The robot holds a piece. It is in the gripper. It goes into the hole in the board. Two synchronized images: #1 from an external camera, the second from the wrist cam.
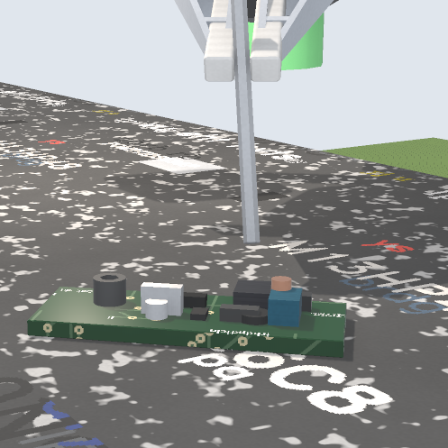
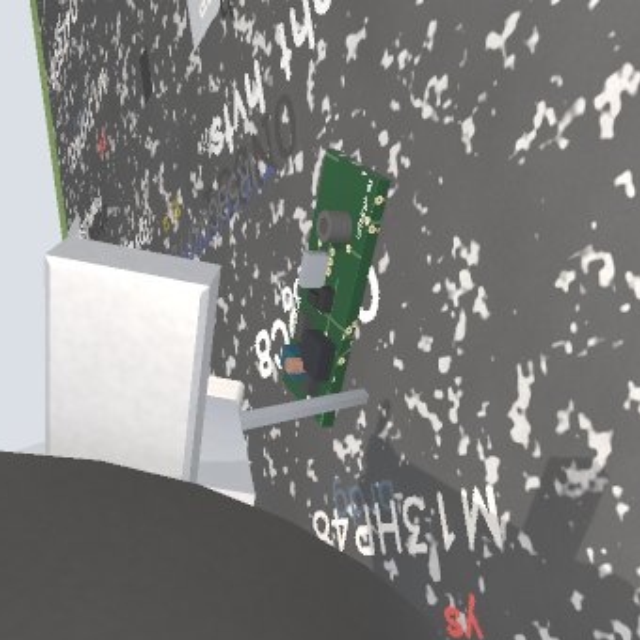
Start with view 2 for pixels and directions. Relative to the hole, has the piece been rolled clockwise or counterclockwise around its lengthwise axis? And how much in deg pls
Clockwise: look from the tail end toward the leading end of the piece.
Unclear from this view: probably between 12° clockwise and 28° counterclockwise. I'd look again from closer, or from another side.
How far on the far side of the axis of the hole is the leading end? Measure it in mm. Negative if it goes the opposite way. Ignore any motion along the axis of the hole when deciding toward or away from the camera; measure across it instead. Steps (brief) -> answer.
View 2: leading end at [362, 396], hole at [323, 226]
View 1: leading end at [251, 243], hole at [109, 277]
Let g be the gap along the axis, d the offset away from view 2's camera, and s the offset downward in view 2
s ≈ 38.4 mm
In view 2 it looks -10.7 mm out along the axis: 0.87 g + 0.49 d - 0.06 s = -10.7
In view 1 it looks 7.7 mm out along the axis: 0.96 g - 0.28 d + 0.05 s = 7.7
Solving: g = 0.7 mm, d = -18.3 mm
Answer: -18.3
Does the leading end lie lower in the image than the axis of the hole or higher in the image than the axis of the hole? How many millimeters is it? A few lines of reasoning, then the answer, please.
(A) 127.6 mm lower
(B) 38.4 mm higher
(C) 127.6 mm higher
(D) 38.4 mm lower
Leading end at [362, 396], hole at [323, 226]
Gap along the axis ≈ 0.7 mm
Pushed straight in, it lands at [365, 395]
Its miss has a component of 169.5 px down in the image
Scale that way ≈ 4.41 px/mm
Offset = 169.5 / 4.41 = 38.4 mm
Answer: D
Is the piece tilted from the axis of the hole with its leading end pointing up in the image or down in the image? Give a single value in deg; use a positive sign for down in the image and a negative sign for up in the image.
-2
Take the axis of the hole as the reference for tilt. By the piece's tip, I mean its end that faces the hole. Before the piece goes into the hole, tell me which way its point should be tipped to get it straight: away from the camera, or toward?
Toward
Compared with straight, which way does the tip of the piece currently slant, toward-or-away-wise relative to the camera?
Away from the camera
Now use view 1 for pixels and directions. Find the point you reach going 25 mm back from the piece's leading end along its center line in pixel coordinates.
[246, 141]
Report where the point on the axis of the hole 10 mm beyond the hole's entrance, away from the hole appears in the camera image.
[108, 233]
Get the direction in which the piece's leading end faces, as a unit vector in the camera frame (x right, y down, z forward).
[0.03, 0.99, -0.10]
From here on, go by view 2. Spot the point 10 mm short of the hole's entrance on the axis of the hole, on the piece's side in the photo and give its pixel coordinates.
[285, 223]
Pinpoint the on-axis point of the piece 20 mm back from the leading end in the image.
[303, 408]
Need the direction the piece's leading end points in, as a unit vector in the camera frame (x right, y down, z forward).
[0.62, -0.19, 0.76]
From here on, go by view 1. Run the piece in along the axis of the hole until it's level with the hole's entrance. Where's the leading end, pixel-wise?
[251, 246]
